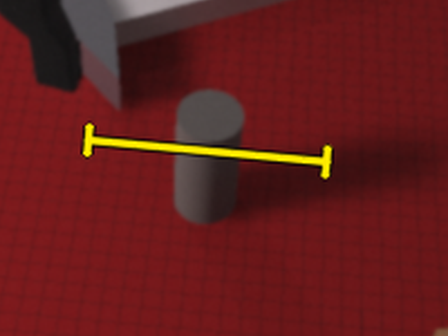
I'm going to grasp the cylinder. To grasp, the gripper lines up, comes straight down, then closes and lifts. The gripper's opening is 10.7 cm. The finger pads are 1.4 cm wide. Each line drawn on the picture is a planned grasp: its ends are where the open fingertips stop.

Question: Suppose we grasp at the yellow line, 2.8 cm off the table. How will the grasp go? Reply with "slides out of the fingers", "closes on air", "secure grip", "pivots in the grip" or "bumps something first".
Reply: secure grip
